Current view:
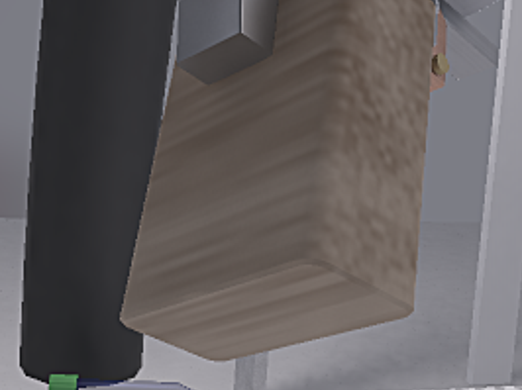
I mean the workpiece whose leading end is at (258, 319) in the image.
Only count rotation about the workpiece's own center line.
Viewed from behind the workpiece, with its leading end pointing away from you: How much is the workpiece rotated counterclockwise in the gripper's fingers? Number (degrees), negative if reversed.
-4.2
